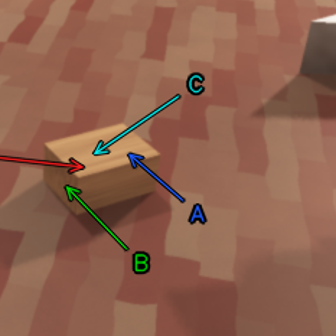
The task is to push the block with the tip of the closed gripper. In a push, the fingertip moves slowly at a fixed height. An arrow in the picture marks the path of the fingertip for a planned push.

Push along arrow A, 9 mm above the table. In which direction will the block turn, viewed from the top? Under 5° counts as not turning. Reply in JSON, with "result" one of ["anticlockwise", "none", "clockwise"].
{"result": "anticlockwise"}
